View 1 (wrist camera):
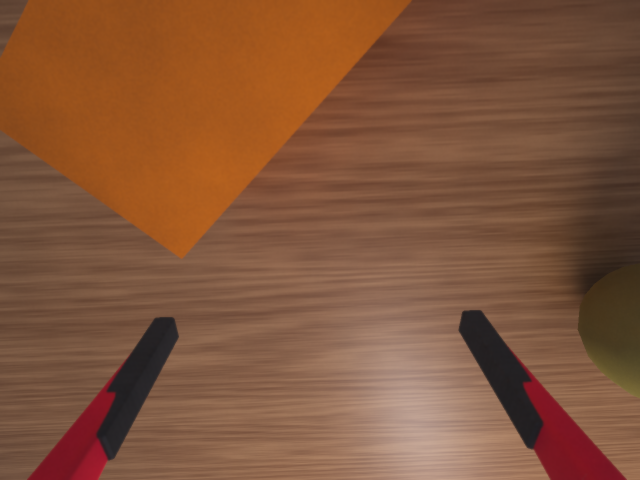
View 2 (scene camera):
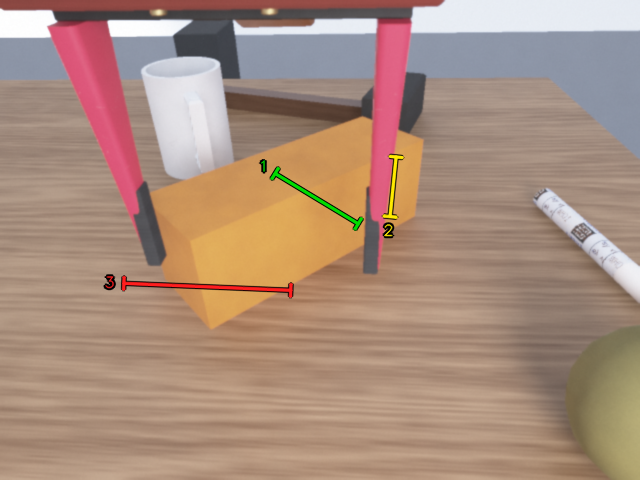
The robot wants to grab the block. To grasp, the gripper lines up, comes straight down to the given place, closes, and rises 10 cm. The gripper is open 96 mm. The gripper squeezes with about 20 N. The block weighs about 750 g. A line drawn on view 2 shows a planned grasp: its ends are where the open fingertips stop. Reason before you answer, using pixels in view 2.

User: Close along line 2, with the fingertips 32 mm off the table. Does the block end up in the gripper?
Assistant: Open fingertips: (390, 216) and (396, 156)
Way in: clear.
The fingers overlap it by 36 mm from their tips.
They meet a corner or a slope.
That's too steep for friction to hold.
Answer: No.
